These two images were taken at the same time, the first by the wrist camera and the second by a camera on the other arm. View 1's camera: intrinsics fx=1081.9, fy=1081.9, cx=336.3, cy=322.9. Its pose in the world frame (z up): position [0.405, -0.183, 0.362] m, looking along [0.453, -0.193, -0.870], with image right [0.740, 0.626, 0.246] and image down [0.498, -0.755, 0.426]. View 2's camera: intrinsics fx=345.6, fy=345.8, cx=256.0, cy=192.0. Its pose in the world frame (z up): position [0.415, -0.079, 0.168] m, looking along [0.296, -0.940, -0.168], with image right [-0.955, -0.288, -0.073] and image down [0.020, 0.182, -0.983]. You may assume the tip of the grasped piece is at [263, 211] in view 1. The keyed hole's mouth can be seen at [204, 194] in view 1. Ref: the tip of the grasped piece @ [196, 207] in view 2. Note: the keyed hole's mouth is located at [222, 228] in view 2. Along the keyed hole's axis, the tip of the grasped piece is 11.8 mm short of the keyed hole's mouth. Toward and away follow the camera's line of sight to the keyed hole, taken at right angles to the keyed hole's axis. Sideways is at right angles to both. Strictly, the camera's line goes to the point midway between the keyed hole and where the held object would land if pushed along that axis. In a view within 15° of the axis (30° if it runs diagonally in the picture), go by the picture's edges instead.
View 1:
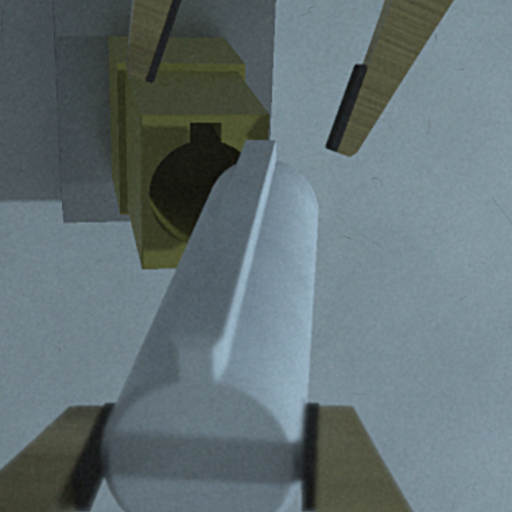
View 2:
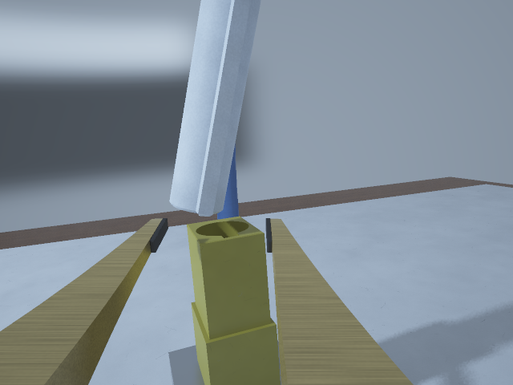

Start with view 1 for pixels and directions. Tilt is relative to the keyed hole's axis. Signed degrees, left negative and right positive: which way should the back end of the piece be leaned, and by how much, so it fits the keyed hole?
+11°
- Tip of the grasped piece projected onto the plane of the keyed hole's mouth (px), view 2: [198, 231]
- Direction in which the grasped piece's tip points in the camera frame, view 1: [0.00, -0.36, 0.93]

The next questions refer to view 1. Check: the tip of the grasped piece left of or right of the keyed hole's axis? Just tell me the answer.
Right

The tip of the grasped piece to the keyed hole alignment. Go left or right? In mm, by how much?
Left, 10 mm
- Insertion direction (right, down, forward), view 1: [-0.25, -0.43, 0.87]
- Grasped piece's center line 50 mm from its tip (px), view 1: [245, 283]

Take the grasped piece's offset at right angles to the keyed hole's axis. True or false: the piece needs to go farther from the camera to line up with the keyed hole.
False

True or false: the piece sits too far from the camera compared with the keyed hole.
True
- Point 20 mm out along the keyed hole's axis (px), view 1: [217, 223]
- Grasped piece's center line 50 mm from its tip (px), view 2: [214, 99]

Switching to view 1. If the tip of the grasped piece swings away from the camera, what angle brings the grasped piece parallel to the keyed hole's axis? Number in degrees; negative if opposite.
-10
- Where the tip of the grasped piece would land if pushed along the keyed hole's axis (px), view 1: [253, 194]

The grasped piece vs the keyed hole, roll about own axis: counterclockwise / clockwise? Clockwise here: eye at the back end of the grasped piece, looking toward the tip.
Counterclockwise

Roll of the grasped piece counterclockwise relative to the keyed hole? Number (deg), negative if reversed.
3
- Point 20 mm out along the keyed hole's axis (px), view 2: [218, 187]

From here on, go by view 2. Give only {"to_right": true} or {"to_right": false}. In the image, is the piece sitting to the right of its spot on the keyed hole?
{"to_right": false}

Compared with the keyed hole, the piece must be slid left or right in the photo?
Right
